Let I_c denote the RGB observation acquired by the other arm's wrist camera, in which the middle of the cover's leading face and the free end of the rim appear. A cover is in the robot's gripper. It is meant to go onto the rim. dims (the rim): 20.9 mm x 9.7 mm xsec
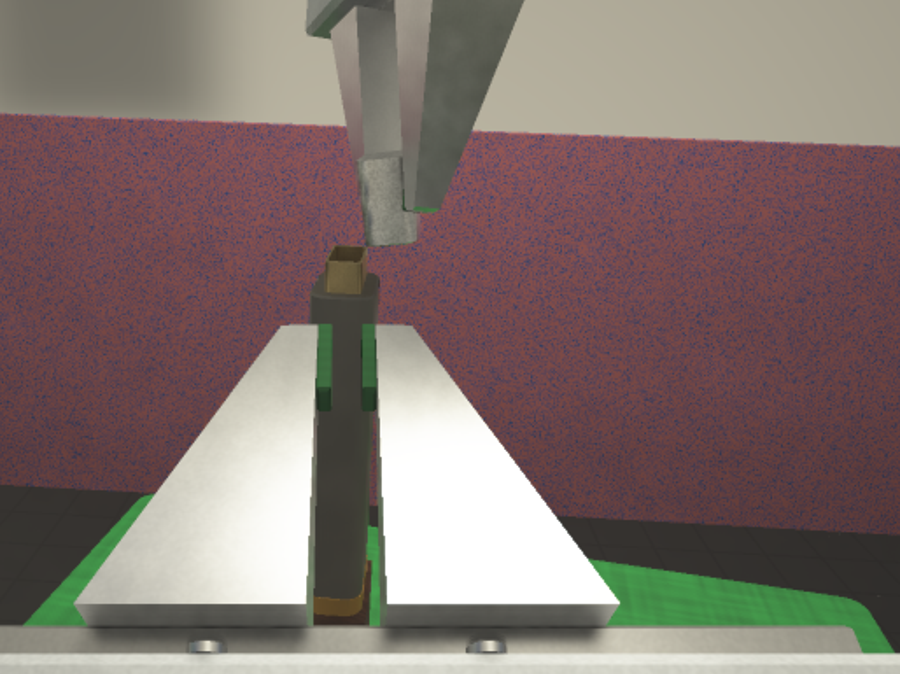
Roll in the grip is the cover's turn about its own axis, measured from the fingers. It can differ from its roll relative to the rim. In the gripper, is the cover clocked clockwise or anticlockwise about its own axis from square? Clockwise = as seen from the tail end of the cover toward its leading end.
Clockwise
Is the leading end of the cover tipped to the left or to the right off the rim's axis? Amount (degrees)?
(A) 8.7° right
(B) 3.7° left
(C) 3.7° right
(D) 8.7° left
A
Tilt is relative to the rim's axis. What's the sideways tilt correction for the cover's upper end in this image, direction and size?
Right, 8.7°
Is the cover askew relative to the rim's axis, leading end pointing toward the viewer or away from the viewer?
Toward
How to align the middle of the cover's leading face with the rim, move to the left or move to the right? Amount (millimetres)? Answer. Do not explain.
Left, 13 mm
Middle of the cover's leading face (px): (394, 236)
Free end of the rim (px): (347, 253)
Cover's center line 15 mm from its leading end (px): (388, 180)
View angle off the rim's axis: 77.0°
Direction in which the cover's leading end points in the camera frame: [0.12, 0.95, 0.30]
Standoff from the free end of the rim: 5 mm
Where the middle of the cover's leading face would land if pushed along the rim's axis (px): (393, 255)
